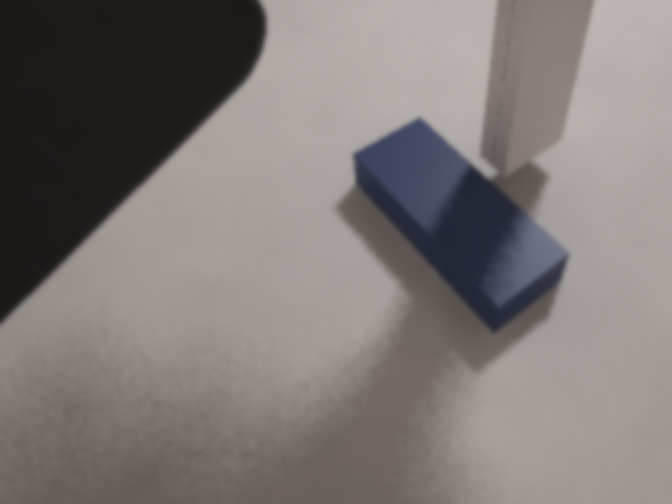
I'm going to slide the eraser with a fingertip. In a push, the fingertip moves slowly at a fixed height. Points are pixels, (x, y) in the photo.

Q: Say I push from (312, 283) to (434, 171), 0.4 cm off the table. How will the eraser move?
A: It slides, and turns clockwise by about 45° (seen from above).
